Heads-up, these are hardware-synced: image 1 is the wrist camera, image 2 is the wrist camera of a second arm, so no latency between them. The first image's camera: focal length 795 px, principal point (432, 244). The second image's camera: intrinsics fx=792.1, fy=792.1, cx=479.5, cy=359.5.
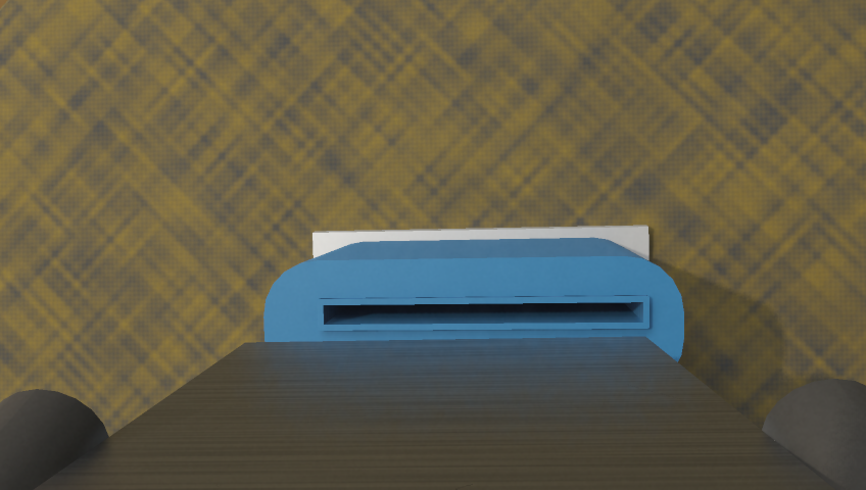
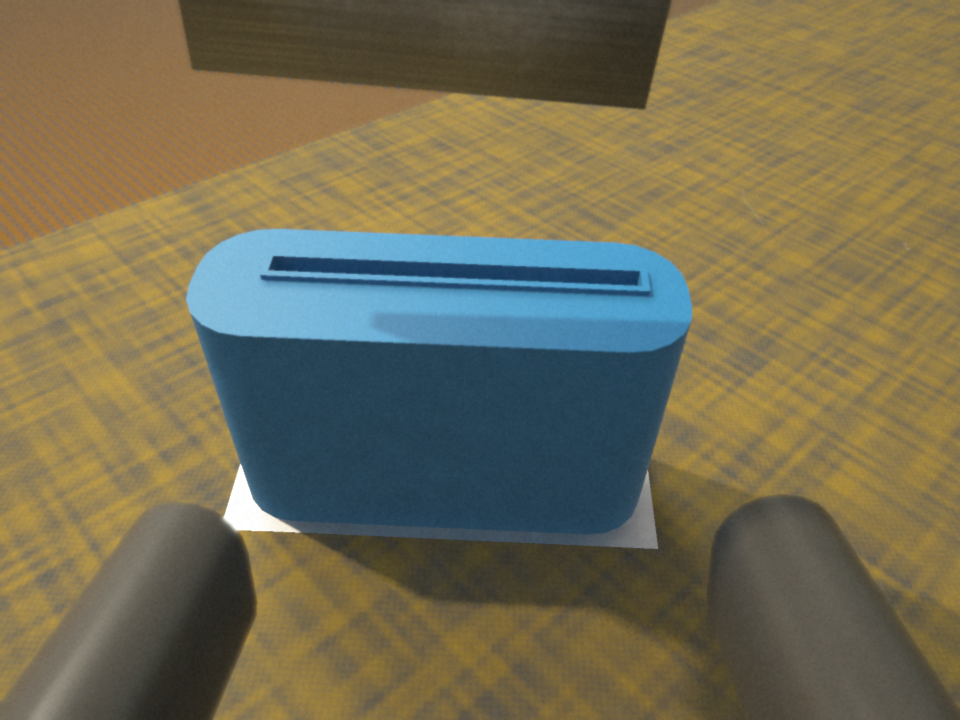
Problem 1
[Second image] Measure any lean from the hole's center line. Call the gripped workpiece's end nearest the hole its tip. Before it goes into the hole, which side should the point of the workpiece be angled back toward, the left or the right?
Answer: It should be angled back toward the right.

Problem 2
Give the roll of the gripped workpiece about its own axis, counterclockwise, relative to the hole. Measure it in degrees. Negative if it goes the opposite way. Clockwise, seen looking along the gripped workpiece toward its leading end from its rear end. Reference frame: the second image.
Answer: 0.0

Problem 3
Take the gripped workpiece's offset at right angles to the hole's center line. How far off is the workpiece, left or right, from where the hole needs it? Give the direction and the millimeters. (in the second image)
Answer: 5.1 mm left

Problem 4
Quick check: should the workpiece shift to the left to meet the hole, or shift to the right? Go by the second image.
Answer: It should shift to the right.

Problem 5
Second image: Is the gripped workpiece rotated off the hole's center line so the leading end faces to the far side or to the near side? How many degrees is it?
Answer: Near side, 0.1°

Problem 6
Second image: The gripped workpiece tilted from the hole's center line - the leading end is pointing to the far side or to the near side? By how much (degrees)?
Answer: Near side, 0.1°
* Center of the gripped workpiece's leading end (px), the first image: (443, 349)
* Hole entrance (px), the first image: (480, 313)
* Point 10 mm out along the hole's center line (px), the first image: (478, 321)
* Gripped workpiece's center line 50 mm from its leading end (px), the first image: (431, 442)
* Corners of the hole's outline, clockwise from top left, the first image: (323, 305), (643, 302), (643, 322), (323, 324)
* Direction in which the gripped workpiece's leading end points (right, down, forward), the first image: [0.04, -0.07, 1.00]
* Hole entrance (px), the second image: (455, 270)
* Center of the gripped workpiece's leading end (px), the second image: (421, 85)
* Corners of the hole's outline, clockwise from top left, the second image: (273, 255), (640, 270), (642, 286), (267, 270)
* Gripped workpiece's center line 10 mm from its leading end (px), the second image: (422, 19)
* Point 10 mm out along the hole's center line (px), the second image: (455, 226)
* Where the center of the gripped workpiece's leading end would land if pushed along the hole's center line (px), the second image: (427, 270)
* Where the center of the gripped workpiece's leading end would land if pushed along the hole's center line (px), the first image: (456, 314)

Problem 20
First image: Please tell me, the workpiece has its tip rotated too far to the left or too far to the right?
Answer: Too far to the left.

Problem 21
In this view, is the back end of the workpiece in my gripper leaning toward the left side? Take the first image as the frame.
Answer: No
